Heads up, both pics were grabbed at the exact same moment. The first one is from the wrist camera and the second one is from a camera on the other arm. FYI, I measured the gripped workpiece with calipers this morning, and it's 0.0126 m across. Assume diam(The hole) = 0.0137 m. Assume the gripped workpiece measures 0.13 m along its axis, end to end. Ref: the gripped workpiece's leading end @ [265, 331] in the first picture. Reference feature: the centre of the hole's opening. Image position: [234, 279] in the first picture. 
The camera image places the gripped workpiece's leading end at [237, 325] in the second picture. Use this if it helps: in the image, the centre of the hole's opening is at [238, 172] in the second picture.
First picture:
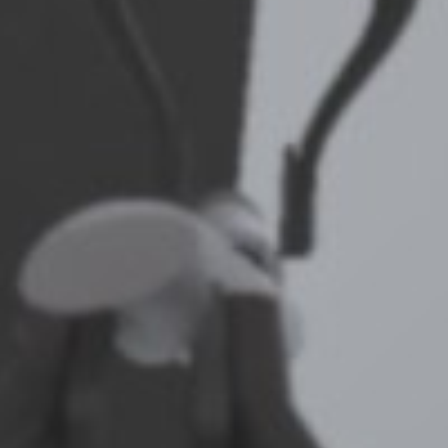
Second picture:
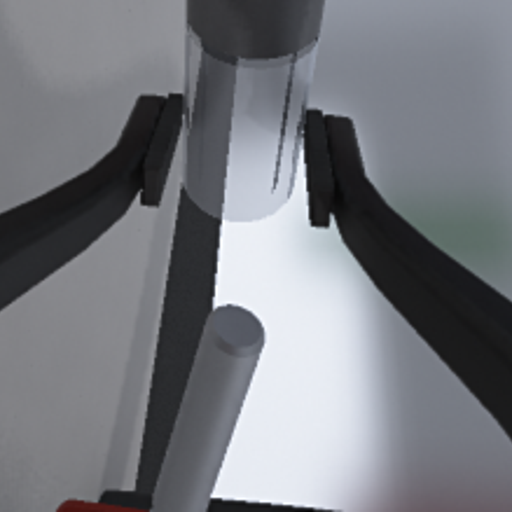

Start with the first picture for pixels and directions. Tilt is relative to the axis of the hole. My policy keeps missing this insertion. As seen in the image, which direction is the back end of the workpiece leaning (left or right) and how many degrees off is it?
Left, 8 degrees
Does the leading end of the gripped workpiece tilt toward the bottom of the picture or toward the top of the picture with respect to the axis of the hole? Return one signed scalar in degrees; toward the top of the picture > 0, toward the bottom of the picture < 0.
-15
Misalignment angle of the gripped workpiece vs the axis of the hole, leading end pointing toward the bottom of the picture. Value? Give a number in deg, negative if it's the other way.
15
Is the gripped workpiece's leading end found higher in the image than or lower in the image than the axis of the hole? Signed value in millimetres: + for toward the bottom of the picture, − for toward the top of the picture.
-1.1
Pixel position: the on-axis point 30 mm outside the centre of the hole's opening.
[241, 314]
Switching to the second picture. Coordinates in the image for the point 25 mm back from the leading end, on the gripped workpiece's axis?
[210, 409]
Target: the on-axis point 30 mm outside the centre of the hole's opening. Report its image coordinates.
[228, 272]
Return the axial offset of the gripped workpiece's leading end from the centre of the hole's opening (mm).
46.1 mm
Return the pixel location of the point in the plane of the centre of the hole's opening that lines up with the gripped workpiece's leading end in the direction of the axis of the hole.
[254, 181]
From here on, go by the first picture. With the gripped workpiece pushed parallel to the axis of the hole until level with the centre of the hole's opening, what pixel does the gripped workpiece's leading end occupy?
[249, 273]
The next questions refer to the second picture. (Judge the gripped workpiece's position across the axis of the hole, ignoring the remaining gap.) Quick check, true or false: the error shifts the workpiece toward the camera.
True
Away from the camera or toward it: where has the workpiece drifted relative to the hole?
Toward it
